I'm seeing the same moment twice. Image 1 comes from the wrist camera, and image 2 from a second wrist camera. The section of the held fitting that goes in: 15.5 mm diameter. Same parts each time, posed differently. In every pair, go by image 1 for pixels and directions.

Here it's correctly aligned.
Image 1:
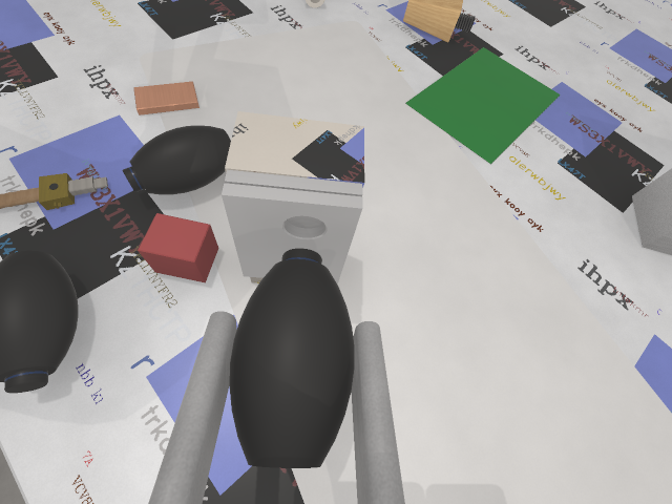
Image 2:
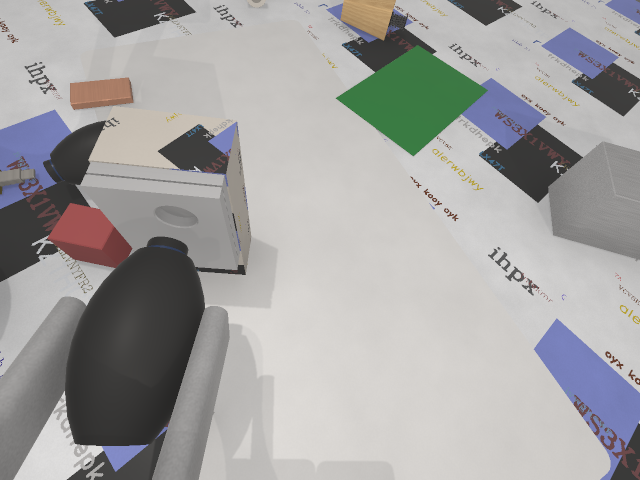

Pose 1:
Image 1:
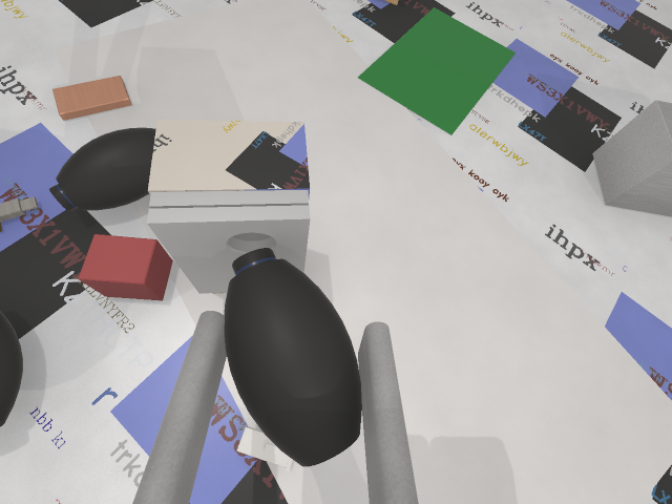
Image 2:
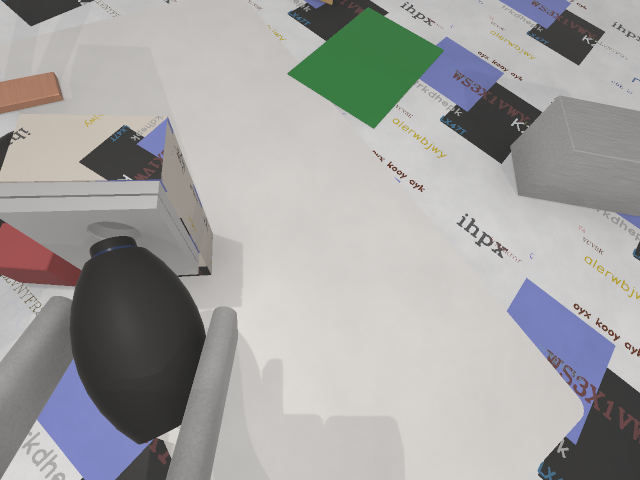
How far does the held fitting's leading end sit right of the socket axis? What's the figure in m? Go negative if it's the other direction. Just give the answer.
0.000

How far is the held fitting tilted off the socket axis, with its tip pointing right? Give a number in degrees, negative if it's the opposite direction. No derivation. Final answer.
-21
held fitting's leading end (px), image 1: x=252, y=257
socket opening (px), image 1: x=252, y=244
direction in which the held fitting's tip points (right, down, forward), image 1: [-0.41, -0.89, 0.19]
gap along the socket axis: 0.005 m
